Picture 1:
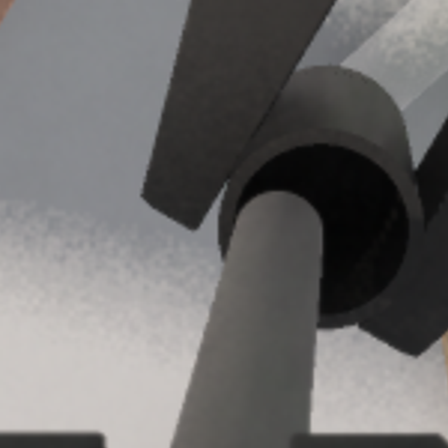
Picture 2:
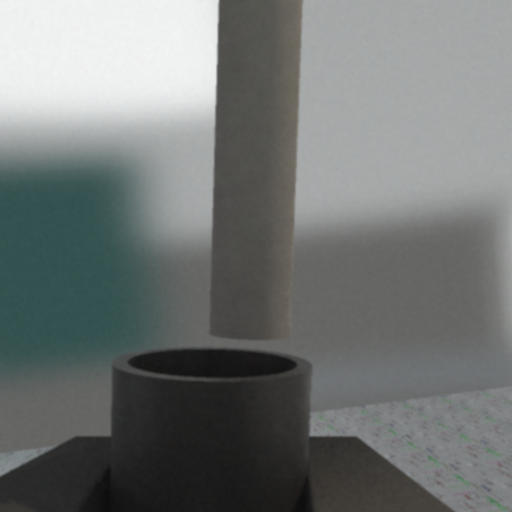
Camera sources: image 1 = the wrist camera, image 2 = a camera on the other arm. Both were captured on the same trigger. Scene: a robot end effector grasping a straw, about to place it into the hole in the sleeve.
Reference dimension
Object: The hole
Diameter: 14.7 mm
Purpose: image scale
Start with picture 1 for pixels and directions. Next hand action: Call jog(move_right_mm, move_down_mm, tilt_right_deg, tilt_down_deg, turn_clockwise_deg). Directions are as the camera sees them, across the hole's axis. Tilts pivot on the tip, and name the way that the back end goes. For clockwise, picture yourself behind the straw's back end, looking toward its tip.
jog(3.4, 0.2, 0, 0, 0)
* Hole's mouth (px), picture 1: [320, 230]
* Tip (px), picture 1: [278, 234]
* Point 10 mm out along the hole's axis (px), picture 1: [318, 263]
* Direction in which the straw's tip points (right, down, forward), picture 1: [0.03, -0.15, 0.99]
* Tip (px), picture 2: [249, 334]
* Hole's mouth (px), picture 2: [213, 361]
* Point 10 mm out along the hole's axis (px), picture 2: [216, 247]
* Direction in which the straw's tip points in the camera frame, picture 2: [-0.04, 1.00, 0.08]
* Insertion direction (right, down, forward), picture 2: [-0.03, 1.00, 0.08]
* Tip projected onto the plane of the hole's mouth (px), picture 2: [248, 359]
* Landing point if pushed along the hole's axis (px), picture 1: [279, 227]
